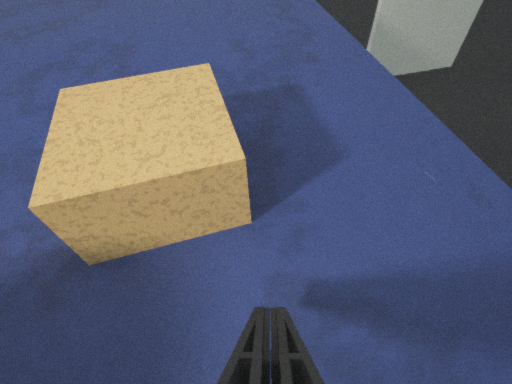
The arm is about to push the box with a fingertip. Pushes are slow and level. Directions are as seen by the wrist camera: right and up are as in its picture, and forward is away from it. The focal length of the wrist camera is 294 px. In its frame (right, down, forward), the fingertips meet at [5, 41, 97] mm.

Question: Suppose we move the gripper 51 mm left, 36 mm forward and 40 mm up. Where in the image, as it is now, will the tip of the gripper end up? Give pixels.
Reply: [152, 194]

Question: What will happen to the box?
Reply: It slides, and turns clockwise by about 15° (seen from above).
